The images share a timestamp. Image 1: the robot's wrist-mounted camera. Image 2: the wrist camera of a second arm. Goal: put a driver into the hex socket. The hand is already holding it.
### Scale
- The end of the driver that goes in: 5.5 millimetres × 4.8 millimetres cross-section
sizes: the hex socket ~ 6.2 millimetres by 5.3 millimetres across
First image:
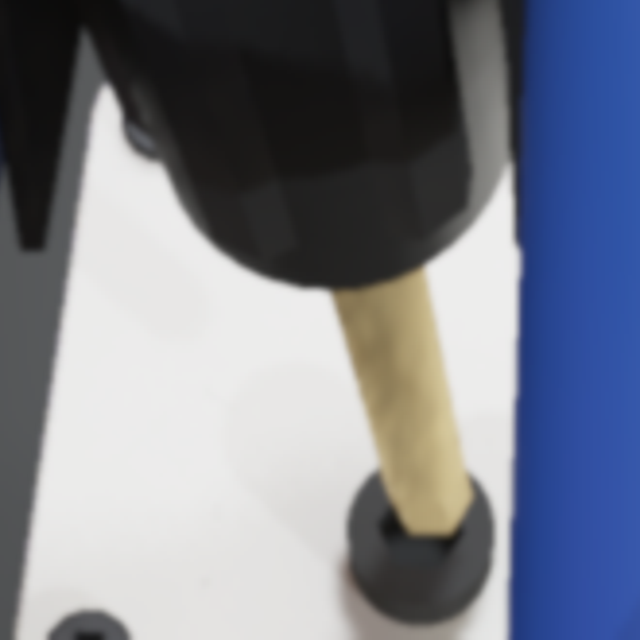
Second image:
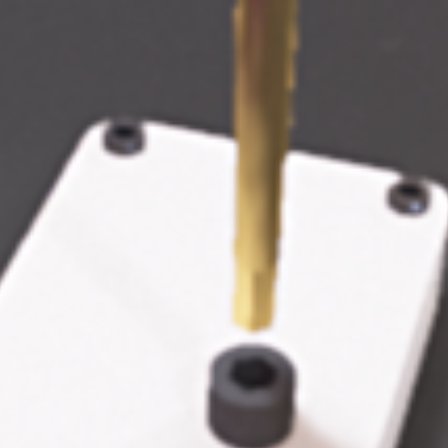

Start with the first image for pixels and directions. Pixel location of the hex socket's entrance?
(420, 528)
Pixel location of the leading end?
(431, 498)
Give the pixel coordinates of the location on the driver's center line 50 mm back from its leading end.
(378, 285)
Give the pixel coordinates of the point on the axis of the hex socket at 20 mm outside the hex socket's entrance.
(417, 459)
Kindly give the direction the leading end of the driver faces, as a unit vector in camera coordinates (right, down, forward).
[0.02, 0.46, 0.89]
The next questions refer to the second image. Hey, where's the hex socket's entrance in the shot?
(253, 373)
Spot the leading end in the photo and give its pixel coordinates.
(254, 320)
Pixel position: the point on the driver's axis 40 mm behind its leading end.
(266, 25)
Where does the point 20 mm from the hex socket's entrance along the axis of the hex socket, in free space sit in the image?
(261, 238)
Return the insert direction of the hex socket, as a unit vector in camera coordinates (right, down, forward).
[-0.07, 0.74, 0.67]
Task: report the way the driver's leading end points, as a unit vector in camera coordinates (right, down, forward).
[-0.06, 0.71, 0.70]
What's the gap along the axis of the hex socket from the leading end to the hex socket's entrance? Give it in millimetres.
7.3 mm
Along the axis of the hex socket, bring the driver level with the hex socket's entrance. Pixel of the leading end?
(251, 367)
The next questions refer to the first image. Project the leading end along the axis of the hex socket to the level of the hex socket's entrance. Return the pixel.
(432, 522)
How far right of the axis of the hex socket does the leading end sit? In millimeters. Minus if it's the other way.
0.8
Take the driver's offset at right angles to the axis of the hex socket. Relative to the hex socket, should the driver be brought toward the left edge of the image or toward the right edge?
It should be brought toward the left edge.
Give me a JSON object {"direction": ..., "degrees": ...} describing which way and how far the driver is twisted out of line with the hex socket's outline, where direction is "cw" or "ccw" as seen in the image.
{"direction": "ccw", "degrees": 4.4}
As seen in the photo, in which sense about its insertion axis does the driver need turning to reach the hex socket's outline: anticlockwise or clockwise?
clockwise
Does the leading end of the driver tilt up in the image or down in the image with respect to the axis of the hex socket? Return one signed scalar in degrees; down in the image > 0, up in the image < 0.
0.3
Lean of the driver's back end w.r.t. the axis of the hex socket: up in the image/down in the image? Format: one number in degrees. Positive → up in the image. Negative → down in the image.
0.3
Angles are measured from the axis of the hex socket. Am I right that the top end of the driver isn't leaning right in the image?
Yes
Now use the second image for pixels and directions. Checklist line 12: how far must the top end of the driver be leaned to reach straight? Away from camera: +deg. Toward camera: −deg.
2.8°
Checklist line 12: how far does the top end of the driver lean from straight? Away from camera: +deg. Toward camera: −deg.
-2.8°
